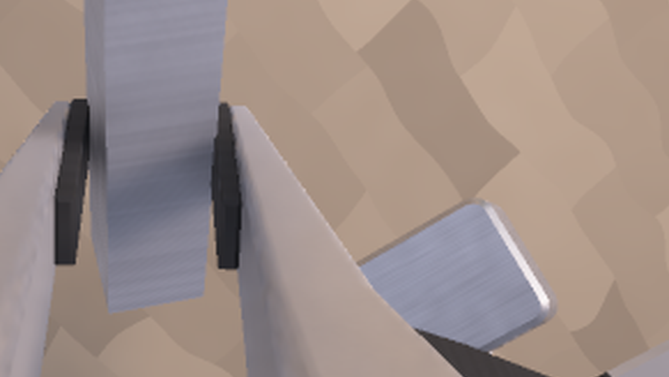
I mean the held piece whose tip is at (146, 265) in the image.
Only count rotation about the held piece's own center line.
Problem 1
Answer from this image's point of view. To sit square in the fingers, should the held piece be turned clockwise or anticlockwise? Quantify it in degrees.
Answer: 13.4° clockwise
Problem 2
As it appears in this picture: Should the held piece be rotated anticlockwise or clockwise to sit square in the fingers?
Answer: clockwise
